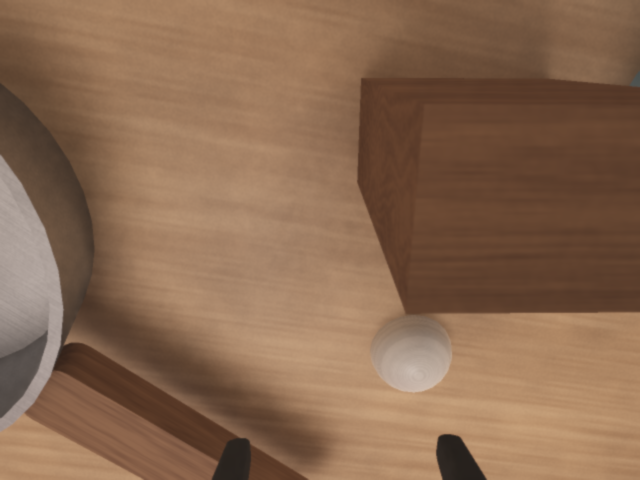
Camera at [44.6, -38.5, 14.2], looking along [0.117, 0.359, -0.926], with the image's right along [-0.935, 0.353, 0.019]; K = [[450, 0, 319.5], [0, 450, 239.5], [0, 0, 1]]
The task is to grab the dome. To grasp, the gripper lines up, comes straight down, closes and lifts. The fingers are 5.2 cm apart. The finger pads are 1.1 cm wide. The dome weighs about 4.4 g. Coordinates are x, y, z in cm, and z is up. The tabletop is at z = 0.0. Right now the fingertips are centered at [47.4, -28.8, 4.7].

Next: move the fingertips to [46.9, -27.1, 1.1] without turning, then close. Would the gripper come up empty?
Yes.

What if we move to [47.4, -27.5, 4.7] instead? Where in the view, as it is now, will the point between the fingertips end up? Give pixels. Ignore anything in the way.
[358, 478]

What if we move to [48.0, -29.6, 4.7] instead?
[313, 432]

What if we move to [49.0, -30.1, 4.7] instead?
[274, 430]

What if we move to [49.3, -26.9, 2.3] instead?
[306, 444]

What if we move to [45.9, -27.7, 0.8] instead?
[386, 369]

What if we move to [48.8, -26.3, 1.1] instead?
[325, 426]
